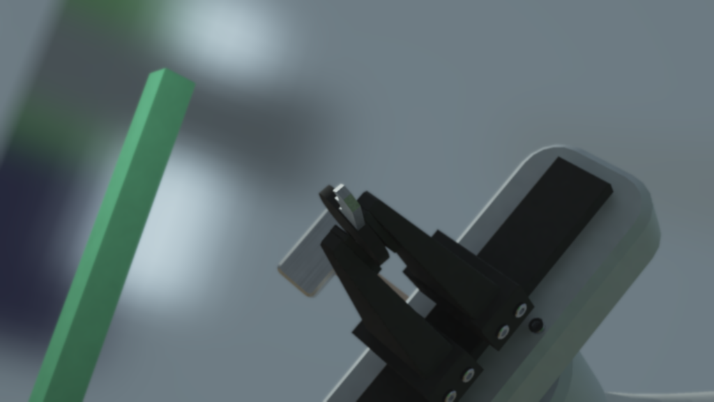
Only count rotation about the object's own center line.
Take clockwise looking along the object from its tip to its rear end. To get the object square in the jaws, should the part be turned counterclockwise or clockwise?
counterclockwise
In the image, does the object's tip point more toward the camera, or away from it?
toward
